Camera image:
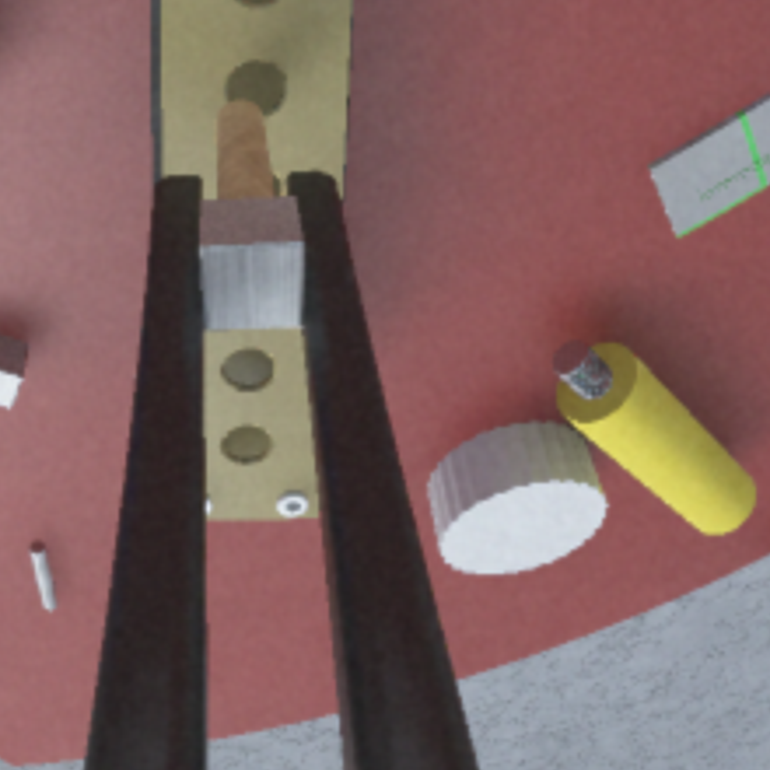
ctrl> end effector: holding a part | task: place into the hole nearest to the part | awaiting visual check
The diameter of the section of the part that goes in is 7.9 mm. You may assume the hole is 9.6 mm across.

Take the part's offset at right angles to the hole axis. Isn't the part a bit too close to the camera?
No
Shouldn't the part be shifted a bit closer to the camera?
Yes
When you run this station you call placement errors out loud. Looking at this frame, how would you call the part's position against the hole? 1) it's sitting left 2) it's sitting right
1
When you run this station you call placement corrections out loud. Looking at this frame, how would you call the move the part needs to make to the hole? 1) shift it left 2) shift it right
2
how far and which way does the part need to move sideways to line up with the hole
3 mm right
